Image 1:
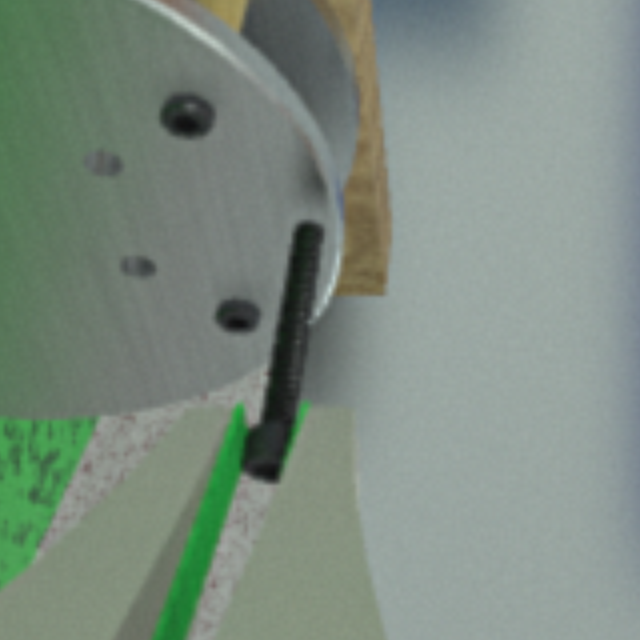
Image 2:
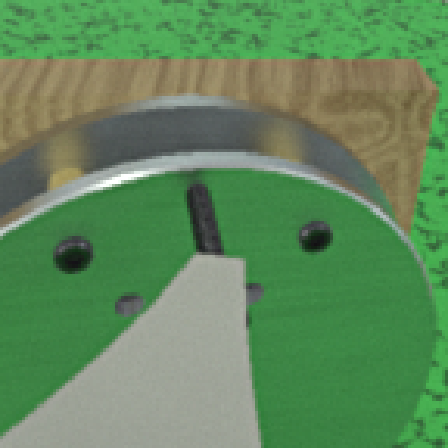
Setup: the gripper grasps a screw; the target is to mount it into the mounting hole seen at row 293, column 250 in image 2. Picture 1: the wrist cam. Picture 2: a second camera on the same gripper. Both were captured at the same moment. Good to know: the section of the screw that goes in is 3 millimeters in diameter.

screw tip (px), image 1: [309, 229]
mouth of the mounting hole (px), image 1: [138, 267]
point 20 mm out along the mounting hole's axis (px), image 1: [85, 456]
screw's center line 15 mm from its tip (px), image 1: [286, 370]
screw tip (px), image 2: [196, 191]
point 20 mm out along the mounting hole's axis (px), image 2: [284, 405]
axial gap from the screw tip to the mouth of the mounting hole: 2 mm
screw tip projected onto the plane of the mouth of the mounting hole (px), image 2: [194, 182]
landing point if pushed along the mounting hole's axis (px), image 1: [312, 211]
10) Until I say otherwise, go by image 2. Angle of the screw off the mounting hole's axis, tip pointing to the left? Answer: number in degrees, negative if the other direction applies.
-1
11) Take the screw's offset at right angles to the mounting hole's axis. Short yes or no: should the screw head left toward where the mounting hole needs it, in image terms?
No
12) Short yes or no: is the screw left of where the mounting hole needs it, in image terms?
Yes
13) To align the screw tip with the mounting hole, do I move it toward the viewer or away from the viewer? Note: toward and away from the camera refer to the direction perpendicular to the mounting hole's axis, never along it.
away
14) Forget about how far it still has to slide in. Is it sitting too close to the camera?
Yes
